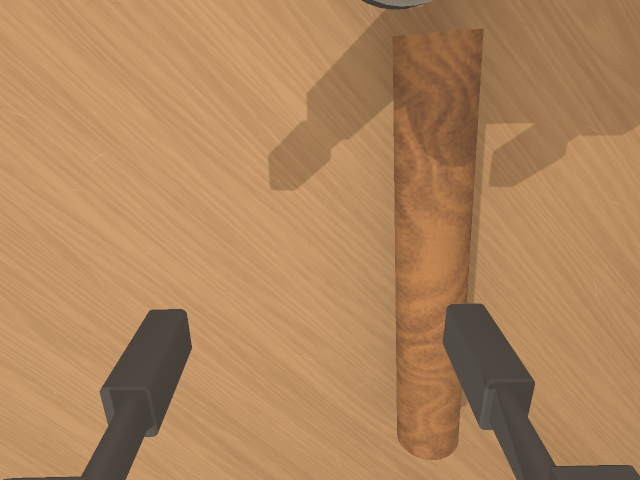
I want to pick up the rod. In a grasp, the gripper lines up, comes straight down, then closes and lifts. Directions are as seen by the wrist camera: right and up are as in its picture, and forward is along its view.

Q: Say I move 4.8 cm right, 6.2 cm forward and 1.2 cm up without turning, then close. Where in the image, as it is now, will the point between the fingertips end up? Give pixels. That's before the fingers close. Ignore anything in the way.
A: (430, 269)

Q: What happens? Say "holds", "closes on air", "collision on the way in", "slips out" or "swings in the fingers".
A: holds

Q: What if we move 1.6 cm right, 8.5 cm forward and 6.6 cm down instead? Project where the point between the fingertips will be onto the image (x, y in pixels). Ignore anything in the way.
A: (352, 431)

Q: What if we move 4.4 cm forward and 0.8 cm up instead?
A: (318, 284)

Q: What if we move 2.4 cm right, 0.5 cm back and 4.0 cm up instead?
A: (404, 186)

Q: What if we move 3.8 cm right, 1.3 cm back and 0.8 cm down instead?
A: (465, 367)

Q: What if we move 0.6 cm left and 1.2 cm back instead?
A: (294, 336)

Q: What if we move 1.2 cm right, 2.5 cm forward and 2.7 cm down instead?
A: (353, 390)

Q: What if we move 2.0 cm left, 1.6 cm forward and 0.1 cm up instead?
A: (255, 315)

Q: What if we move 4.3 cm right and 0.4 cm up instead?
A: (465, 311)
